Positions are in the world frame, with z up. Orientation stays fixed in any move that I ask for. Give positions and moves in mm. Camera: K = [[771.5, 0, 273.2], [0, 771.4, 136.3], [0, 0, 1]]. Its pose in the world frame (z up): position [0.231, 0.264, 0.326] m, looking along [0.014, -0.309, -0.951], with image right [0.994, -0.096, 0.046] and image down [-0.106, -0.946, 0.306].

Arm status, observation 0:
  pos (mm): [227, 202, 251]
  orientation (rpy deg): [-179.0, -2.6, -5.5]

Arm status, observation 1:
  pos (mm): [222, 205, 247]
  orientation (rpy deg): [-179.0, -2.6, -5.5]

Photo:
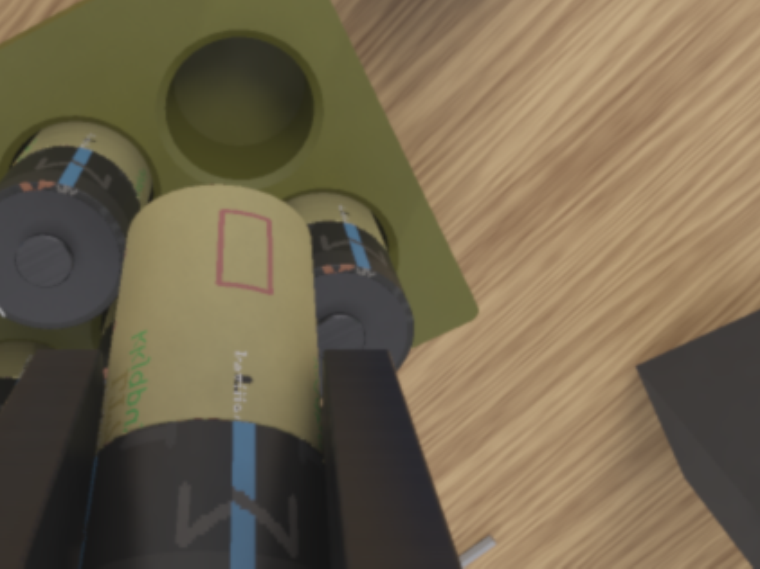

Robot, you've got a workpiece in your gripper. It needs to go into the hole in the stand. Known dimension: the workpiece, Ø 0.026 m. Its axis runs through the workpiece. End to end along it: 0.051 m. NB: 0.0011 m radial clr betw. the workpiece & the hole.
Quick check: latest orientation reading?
[-179.0, -2.6, -5.5]
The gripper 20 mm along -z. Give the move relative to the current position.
[0, 0, -20]
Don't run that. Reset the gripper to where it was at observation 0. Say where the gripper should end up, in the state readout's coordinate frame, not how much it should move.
[227, 202, 251]
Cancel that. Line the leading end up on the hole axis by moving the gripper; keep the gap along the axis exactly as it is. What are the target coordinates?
[226, 213, 247]
